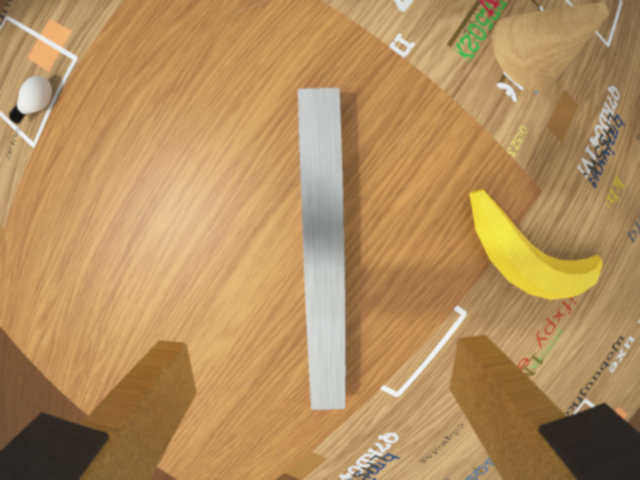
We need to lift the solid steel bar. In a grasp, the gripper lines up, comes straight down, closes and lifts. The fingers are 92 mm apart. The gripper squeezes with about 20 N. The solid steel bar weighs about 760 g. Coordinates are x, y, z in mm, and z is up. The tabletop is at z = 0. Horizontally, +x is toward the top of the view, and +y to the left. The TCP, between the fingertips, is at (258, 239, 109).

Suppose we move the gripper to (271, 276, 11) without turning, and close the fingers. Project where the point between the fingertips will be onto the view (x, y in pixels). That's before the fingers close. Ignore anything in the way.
(260, 266)

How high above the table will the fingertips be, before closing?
11 mm

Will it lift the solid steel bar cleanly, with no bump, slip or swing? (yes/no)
no

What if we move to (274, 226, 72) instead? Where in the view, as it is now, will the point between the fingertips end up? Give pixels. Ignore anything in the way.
(352, 292)

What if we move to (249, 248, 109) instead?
(297, 393)

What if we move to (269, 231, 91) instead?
(342, 321)

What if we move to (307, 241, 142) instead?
(314, 250)

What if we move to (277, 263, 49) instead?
(272, 272)

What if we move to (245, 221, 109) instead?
(371, 400)

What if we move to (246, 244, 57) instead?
(310, 336)

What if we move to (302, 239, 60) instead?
(321, 224)
